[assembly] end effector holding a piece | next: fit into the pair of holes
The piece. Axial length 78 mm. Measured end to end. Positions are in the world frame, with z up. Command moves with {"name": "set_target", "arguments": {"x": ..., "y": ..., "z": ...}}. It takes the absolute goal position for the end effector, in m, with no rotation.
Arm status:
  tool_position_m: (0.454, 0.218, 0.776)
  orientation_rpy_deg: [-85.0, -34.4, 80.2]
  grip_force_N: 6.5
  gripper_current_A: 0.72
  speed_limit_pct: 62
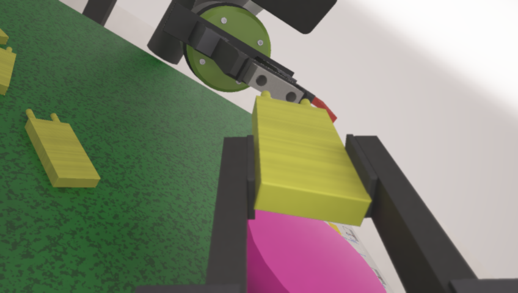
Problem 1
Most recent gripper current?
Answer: 0.72 A
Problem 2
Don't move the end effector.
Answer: {"name": "set_target", "arguments": {"x": 0.454, "y": 0.218, "z": 0.776}}
